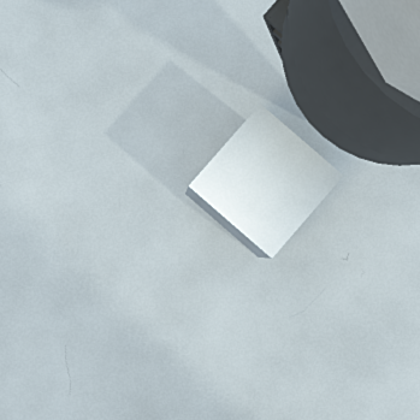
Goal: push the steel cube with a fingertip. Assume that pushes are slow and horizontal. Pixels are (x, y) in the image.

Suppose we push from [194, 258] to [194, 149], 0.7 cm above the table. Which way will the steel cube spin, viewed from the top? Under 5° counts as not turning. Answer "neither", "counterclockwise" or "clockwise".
clockwise
